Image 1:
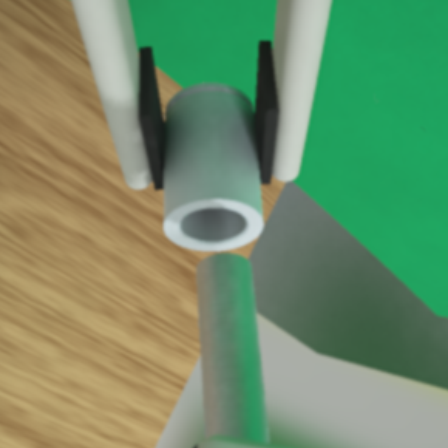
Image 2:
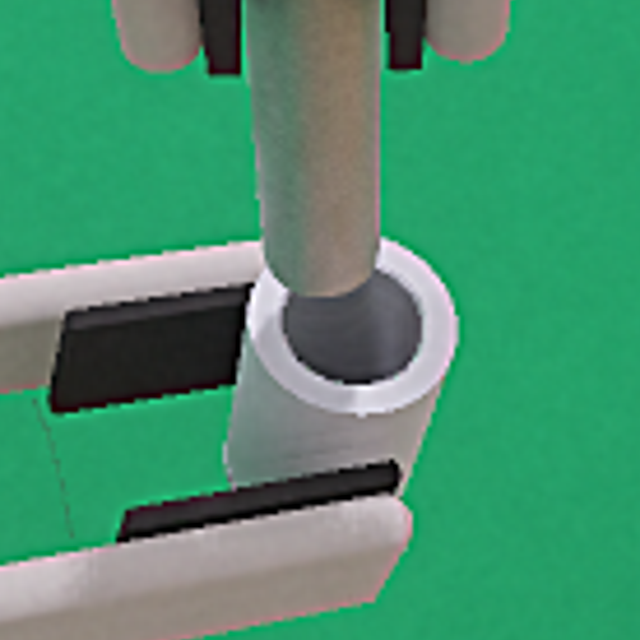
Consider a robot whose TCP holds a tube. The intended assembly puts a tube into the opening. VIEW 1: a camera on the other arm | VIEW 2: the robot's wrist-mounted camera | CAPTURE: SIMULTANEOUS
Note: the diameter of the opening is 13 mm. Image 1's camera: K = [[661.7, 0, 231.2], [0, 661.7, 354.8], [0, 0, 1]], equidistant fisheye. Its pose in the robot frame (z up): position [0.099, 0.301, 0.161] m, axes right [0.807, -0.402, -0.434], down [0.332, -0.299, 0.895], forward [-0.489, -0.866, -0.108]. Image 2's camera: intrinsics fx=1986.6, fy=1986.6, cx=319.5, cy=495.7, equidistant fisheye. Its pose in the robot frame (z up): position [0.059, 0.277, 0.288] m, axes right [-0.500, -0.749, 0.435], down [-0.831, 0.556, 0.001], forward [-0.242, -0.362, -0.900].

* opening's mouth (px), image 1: (213, 226)
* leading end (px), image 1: (223, 269)
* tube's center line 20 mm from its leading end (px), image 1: (231, 368)
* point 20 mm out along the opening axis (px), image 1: (216, 322)
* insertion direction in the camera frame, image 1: [-0.04, -0.94, 0.34]
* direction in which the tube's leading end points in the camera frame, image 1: [-0.07, -0.88, 0.46]
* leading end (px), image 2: (321, 247)
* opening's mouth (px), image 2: (353, 320)
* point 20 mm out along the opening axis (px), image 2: (385, 198)
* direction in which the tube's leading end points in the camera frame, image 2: [0.02, 0.42, 0.91]
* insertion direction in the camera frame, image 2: [-0.12, 0.43, 0.90]
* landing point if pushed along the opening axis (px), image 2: (306, 314)
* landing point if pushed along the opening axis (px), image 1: (221, 215)
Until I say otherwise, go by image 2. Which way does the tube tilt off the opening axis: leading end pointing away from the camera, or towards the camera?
away
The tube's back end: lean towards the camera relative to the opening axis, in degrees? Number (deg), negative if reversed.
2.2
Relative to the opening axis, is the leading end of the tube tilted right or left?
right
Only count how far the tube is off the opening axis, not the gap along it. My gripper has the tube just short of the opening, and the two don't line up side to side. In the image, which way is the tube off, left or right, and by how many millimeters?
Left, 4.3 mm
